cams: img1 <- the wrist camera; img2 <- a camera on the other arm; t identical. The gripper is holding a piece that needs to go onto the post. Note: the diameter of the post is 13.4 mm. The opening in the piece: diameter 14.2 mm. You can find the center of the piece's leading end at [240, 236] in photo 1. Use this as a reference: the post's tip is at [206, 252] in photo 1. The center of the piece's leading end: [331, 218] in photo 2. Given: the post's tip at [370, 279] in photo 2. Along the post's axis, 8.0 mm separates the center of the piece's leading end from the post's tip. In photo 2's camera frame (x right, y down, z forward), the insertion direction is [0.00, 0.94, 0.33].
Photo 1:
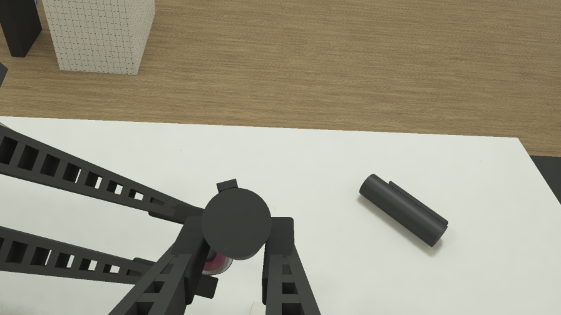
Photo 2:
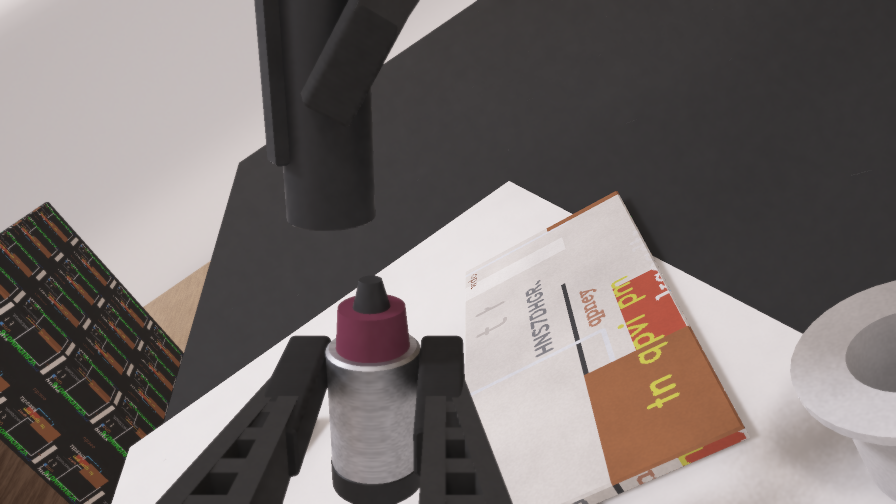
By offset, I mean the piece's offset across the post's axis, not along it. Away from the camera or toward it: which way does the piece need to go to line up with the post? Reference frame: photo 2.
toward
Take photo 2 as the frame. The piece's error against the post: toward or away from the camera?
Away
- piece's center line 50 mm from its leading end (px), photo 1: [237, 224]
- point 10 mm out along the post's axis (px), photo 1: [204, 251]
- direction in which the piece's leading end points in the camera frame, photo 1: [-0.07, 0.23, 0.97]
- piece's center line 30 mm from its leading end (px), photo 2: [322, 50]
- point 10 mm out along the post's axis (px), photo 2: [368, 224]
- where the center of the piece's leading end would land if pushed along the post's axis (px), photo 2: [333, 258]
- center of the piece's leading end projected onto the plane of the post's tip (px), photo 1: [240, 238]
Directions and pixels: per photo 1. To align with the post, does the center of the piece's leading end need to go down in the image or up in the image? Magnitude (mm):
down, 5 mm
